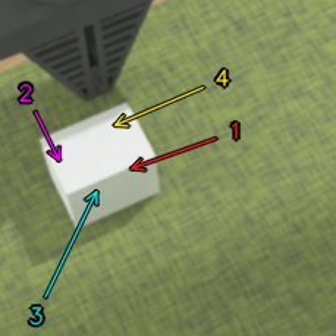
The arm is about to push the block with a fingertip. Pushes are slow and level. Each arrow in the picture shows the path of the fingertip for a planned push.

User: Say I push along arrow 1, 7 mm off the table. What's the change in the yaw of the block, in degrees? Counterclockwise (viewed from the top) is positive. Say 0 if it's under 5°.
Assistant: 0
